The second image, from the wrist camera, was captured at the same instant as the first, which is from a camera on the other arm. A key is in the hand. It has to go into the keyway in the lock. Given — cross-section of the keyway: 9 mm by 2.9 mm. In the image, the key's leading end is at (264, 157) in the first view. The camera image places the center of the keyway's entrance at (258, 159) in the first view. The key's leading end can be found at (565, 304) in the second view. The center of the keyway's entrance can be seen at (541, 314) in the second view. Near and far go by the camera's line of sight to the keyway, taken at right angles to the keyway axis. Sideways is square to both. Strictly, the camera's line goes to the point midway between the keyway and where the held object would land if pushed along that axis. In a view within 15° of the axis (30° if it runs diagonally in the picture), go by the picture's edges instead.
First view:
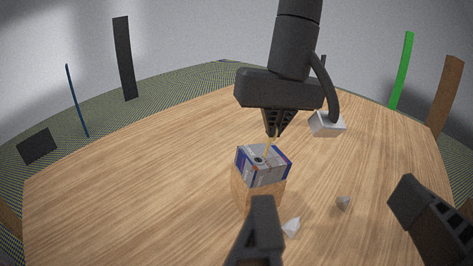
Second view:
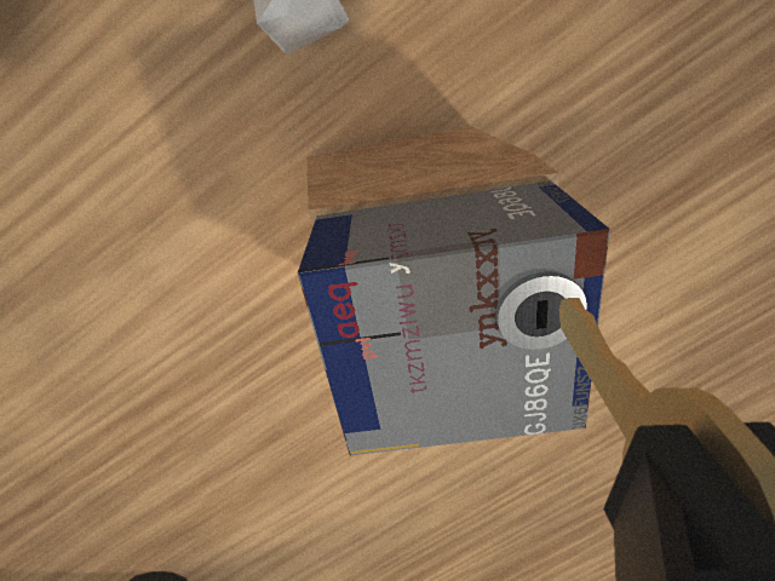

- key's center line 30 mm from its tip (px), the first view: (269, 141)
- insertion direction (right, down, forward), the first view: [-0.16, 0.85, 0.50]
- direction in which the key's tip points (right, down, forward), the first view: [-0.18, 0.85, 0.49]
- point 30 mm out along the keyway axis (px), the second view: (590, 395)
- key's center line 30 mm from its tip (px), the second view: (631, 405)
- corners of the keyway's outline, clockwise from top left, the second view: (536, 301), (548, 299), (546, 327), (536, 329)
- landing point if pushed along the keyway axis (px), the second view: (542, 272)
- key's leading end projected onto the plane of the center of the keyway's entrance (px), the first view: (262, 164)

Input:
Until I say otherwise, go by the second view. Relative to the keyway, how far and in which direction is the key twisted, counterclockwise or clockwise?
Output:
It's twisted 8° clockwise.

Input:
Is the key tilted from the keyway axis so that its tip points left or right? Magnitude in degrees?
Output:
right, 1°

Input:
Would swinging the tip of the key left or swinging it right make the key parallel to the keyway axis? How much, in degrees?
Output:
left, 1°

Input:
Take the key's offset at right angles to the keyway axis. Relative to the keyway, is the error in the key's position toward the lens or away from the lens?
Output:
Toward the lens

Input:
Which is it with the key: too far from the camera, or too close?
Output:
Too close to the camera, 11 mm.

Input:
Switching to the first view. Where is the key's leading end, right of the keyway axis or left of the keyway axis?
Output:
right

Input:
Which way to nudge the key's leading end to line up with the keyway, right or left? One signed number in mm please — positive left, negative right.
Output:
8
